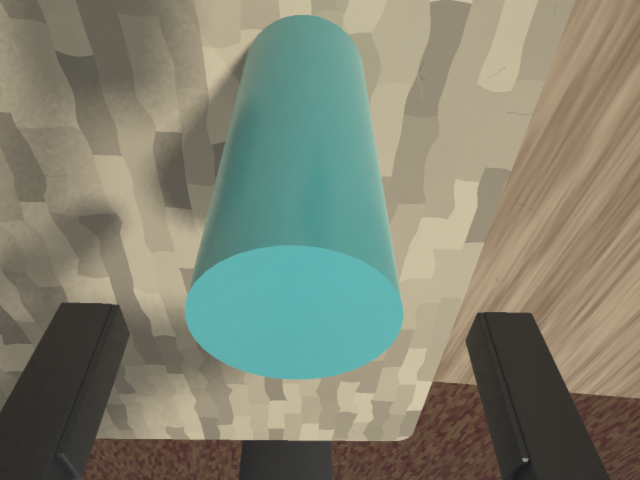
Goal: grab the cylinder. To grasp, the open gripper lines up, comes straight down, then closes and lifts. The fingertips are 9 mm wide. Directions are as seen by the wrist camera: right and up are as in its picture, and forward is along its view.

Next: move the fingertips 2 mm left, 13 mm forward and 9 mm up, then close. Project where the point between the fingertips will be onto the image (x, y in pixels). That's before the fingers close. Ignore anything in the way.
(294, 270)

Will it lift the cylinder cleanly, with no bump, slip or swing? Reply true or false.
false

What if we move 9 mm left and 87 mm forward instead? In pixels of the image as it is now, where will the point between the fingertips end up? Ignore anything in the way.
(284, 282)

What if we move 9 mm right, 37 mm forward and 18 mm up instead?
(340, 233)

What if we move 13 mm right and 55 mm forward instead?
(350, 292)

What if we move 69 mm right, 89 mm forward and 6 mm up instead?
(492, 267)

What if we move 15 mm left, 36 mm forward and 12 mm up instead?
(249, 256)

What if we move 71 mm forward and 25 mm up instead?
(308, 214)

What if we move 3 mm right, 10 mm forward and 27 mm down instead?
(317, 441)

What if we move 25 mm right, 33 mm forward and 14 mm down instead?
(400, 354)
